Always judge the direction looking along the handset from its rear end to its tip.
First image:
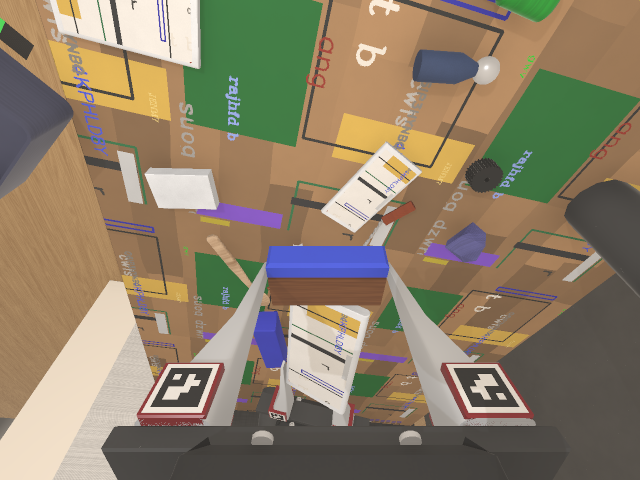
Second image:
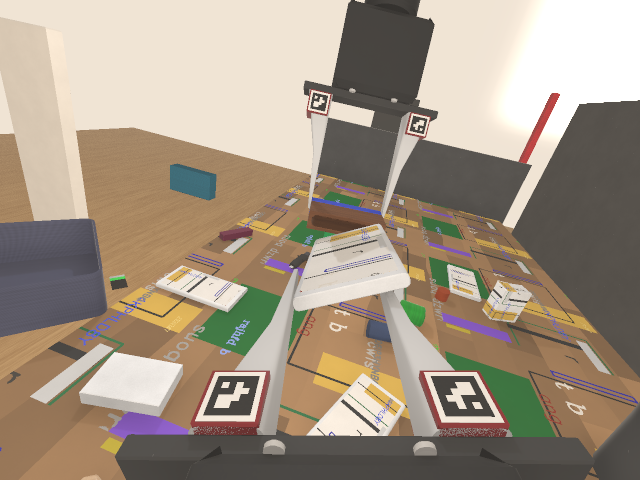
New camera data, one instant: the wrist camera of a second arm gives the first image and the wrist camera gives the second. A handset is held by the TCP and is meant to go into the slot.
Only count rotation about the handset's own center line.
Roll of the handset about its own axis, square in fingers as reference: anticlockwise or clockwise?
Anticlockwise
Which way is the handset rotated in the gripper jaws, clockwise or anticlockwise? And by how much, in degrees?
Anticlockwise, 15 degrees
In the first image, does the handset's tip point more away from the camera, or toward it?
Toward
